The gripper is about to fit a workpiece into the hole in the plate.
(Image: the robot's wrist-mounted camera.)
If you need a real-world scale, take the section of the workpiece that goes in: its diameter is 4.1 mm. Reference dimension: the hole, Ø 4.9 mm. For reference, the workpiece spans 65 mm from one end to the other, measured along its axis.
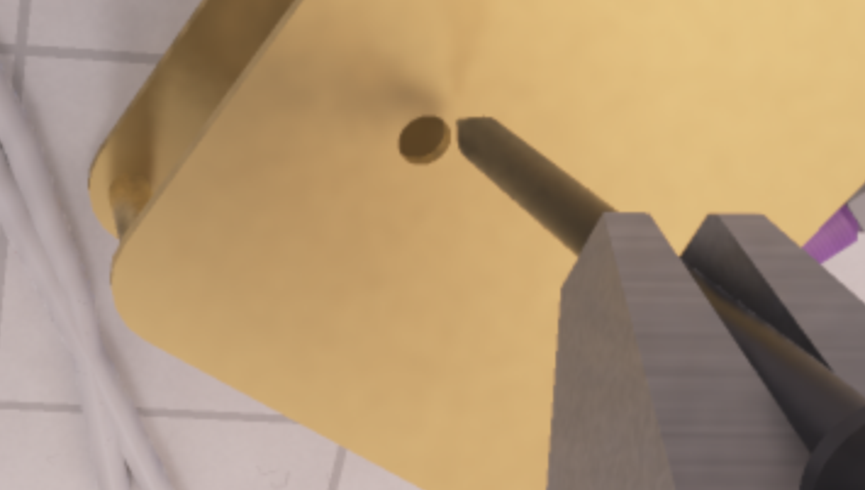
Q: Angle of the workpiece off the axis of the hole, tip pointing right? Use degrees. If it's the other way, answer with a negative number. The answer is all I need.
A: 3

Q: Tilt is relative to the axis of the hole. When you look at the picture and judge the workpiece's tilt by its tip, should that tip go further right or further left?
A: The tip should go further left.

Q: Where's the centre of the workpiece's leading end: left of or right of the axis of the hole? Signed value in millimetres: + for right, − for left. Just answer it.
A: 2

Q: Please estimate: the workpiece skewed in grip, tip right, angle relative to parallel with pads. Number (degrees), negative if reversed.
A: 0

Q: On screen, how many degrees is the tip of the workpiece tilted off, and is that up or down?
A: 7°, down

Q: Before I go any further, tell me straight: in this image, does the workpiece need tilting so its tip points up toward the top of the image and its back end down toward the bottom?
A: Yes

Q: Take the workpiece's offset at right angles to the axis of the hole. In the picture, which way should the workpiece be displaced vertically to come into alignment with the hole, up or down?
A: Down

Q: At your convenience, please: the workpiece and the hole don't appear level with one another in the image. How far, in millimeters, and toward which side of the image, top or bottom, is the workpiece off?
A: Toward the top, 3 mm

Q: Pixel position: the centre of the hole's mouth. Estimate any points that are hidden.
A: [424, 140]

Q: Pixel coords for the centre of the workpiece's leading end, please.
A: [459, 121]

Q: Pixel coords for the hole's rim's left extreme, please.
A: [398, 140]

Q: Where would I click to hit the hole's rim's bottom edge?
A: [420, 165]

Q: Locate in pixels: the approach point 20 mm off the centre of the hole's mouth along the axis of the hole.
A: [505, 235]

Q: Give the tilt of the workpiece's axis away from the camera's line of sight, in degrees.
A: 23°

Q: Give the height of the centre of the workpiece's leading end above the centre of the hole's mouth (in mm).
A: 2 mm

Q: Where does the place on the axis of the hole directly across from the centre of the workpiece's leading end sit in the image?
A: [430, 147]

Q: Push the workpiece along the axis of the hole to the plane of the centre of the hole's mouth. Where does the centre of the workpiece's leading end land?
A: [452, 114]
